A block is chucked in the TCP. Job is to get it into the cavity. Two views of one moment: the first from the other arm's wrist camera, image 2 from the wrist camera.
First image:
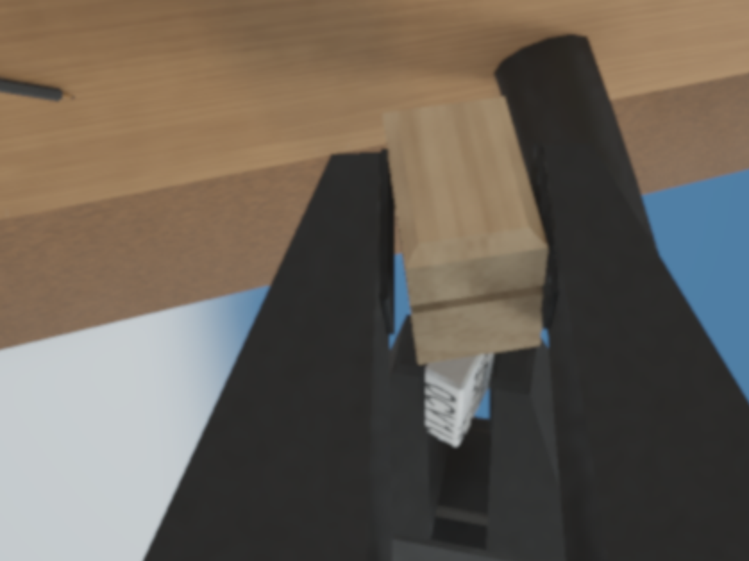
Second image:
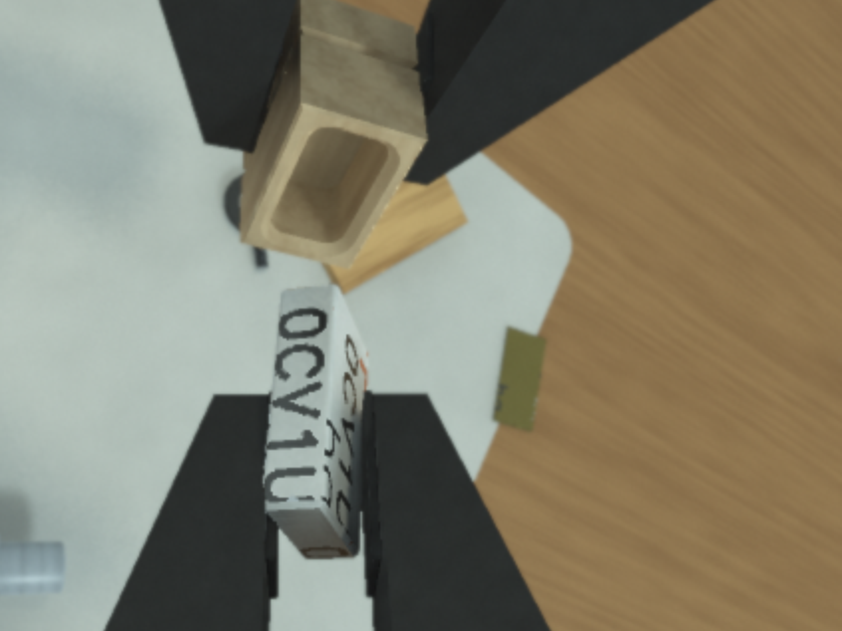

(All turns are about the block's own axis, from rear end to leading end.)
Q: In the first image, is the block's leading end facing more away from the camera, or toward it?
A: toward
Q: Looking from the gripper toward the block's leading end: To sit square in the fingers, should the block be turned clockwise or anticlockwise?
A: clockwise
